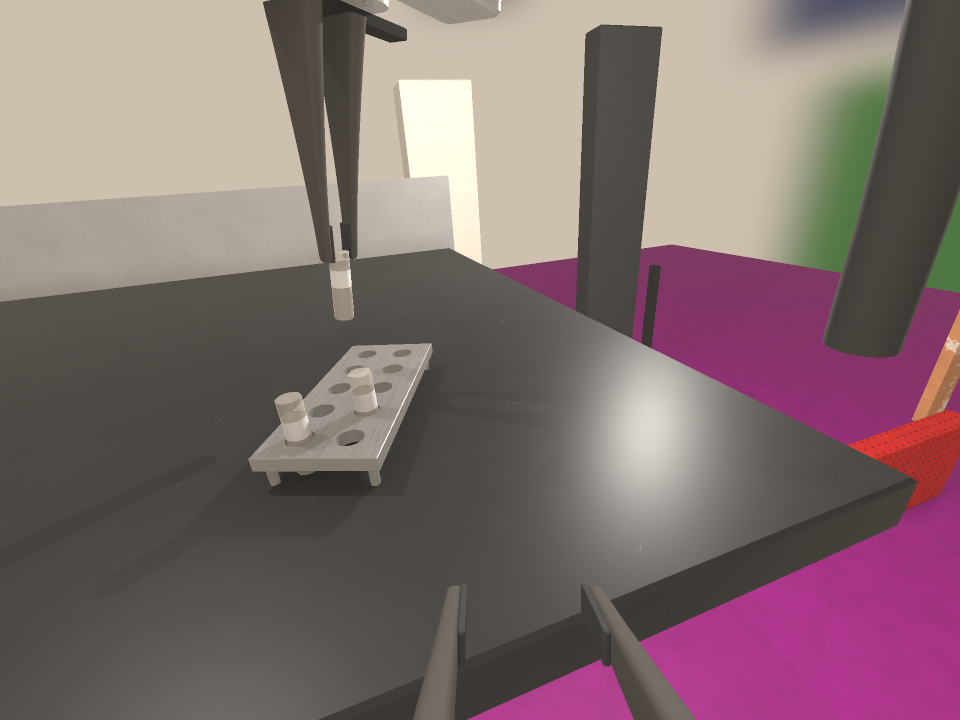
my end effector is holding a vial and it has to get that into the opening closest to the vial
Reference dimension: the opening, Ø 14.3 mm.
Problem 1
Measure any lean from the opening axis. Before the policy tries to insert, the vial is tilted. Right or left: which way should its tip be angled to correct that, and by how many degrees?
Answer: Right, 6 degrees

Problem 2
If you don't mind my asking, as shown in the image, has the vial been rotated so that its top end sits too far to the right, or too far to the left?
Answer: Its top end sits 6° too far to the right.

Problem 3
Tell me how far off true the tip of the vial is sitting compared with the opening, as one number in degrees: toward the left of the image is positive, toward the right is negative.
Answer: 6°
